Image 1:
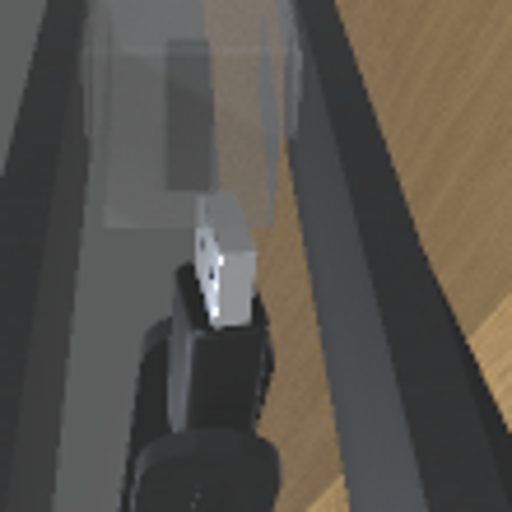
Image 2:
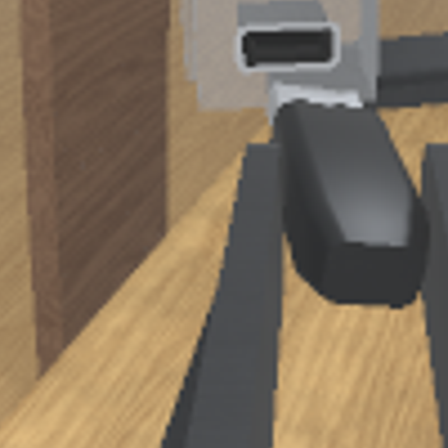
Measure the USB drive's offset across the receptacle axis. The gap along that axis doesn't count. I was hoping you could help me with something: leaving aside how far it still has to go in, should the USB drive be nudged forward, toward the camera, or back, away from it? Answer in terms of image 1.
back
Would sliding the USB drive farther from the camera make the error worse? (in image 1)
No
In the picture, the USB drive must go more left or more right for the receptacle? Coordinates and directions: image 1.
More left
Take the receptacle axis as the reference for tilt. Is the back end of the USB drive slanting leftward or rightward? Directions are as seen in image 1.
It slants leftward.
